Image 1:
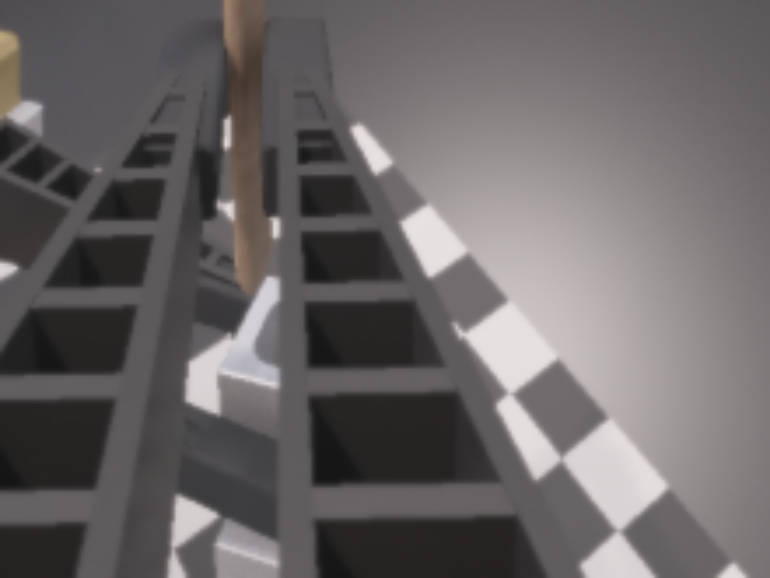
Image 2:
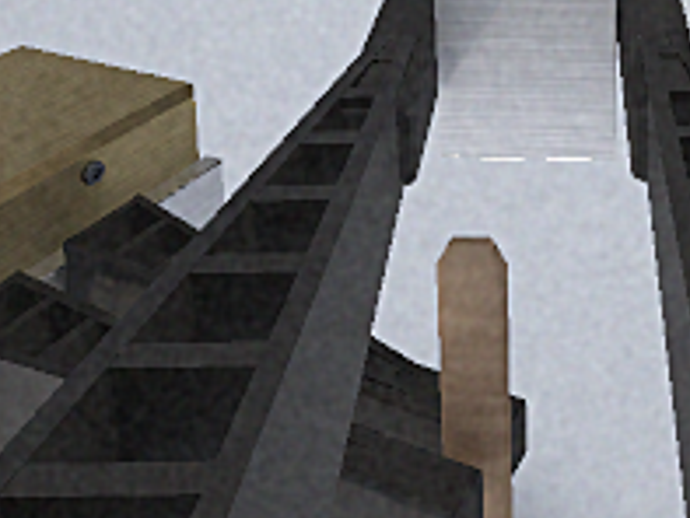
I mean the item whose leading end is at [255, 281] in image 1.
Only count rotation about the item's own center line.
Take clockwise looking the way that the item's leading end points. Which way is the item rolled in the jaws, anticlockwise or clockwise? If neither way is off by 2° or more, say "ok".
Clockwise
